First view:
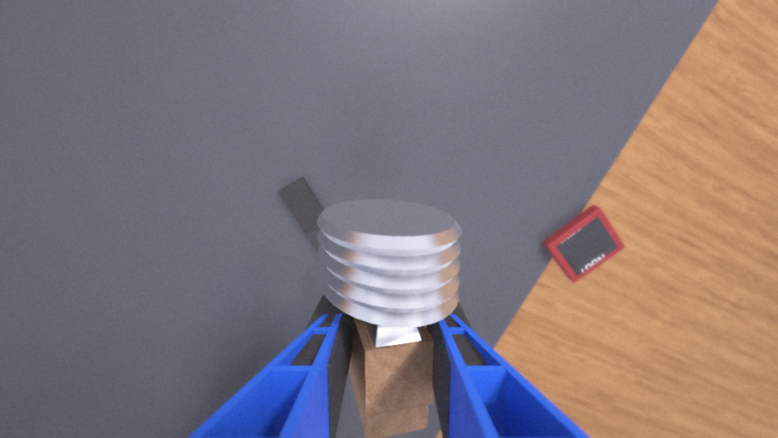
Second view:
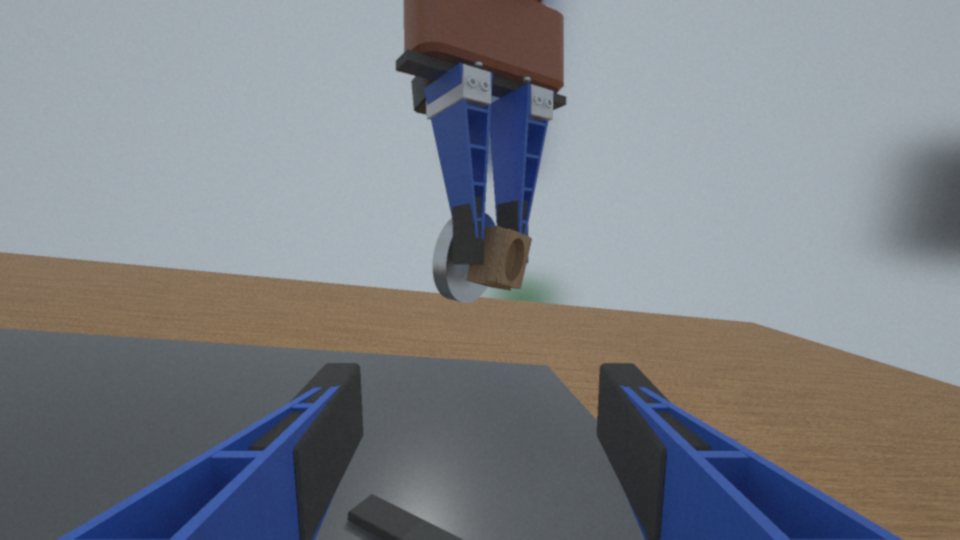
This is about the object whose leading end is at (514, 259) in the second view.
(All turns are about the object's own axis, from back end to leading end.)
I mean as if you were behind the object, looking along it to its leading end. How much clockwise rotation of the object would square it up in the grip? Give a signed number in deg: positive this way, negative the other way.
15
